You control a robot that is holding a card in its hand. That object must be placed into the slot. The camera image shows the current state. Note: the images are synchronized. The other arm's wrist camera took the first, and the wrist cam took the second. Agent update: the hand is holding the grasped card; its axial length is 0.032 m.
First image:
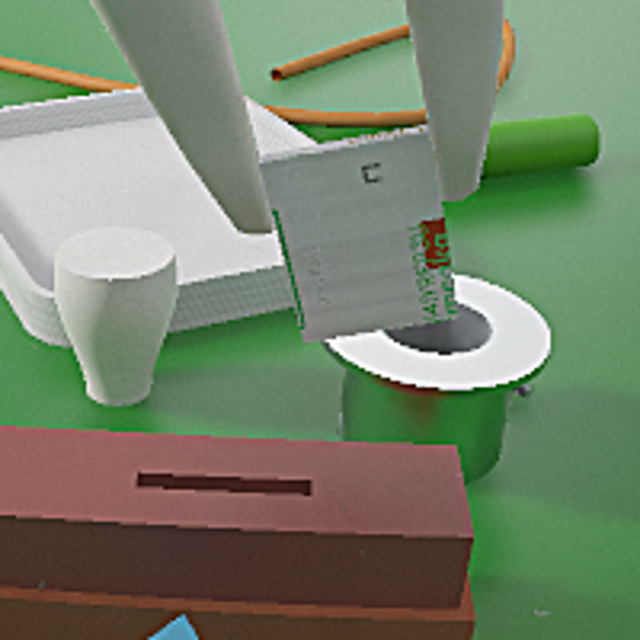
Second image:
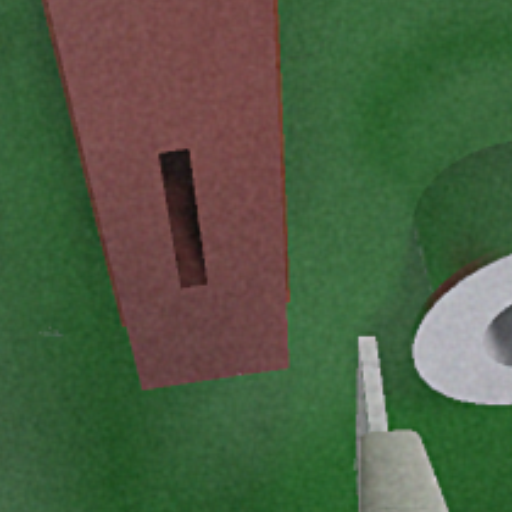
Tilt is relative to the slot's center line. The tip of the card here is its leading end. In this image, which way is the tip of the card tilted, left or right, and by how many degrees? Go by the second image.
Right, 5 degrees

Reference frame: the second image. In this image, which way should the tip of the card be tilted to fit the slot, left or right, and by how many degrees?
Left, 5 degrees

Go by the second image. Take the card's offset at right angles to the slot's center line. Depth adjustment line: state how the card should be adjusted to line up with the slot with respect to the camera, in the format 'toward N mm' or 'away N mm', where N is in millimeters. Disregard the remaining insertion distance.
toward 24.3 mm

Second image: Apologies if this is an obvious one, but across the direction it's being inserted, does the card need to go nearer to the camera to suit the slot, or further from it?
nearer

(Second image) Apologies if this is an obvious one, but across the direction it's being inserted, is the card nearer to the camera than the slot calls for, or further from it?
further

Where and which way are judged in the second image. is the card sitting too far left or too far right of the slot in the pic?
too far right

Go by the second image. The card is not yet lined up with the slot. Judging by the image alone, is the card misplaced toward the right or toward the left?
Toward the right

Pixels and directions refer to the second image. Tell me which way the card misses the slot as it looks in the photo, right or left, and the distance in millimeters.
Right, 18.1 millimeters

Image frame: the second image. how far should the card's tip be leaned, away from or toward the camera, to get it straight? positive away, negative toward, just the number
-15°
